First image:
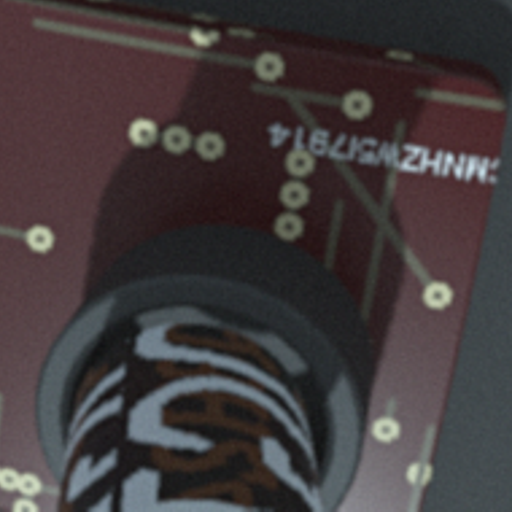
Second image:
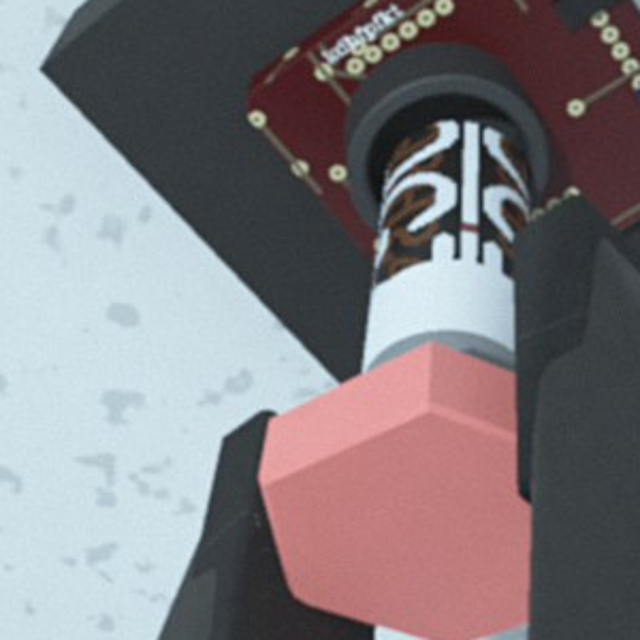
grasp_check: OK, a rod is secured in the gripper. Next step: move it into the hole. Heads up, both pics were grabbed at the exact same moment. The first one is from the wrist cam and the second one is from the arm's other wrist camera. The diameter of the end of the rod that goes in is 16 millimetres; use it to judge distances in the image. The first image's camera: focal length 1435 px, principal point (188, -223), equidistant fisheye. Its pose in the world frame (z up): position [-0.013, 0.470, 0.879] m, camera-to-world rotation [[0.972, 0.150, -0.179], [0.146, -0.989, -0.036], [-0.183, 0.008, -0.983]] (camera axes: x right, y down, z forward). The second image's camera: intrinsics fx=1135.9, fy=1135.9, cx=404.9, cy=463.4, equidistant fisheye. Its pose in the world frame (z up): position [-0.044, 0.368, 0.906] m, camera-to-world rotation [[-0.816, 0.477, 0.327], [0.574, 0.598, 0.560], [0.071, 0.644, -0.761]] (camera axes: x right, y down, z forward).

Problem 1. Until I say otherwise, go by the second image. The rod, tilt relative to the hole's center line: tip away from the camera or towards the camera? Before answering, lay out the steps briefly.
Tip at (457, 181)
50 mm back along its center line: (443, 524)
If it were straight, that would be at (526, 465)
The difference has a component of 45.4 px away from the camera
At about 9.23 px/mm, that's 45.4 / 9.23 = 4.9 mm
Its rear end leans asin(4.9 / 50) = 6° that way, so its tip points towards the camera
Answer: towards

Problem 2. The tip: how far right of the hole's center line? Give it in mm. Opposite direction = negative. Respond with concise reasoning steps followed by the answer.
Tip at (457, 181), hole at (449, 170)
Gap along the axis ≈ 1.6 mm
Pushed straight in, it lands at (455, 175)
Its miss has a component of 5.0 px right
Scale that way ≈ 8.7 px/mm
Offset = 5.0 / 8.7 = 0.6 mm
Answer: 0.6

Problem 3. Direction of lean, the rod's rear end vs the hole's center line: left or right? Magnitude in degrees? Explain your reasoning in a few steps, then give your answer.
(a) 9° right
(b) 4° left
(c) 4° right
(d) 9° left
Tip at (457, 181)
50 mm back along its center line: (443, 524)
If it were straight, that would be at (526, 465)
The difference has a component of 96.2 px left
At about 12.5 px/mm, that's 96.2 / 12.5 = 7.7 mm
Its rear end leans asin(7.7 / 50) = 9° that way, so its tip points right
Answer: d

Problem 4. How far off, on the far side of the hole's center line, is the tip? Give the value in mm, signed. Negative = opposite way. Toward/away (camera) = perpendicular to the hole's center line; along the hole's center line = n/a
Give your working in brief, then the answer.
The second image: tip at (457, 181), hole at (449, 170)
The first image: tip at (189, 427), hole at (195, 429)
Let g be the gap along the axis, d the offset away from the second image's camera, and s the offset to the right in the second image
s ≈ 0.6 mm
In the second image it looks 1.4 mm out along the axis: 0.44 g + 0.9 d = 1.4
In the first image it looks 0.0 mm out along the axis: 0.47 g - 0.87 d - 0.16 s = 0.0
Solving: g = 1.6 mm, d = 0.8 mm
Answer: 0.8
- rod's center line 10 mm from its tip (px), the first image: (189, 495)
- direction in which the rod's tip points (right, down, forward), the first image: [0.00, 0.00, 1.00]
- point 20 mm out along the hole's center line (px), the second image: (469, 256)
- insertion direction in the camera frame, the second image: [-0.07, -0.64, 0.76]
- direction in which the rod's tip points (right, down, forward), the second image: [0.06, -0.74, 0.67]
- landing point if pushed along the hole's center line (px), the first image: (193, 417)

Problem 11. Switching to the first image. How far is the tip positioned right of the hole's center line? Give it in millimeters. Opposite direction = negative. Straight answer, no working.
-0.4
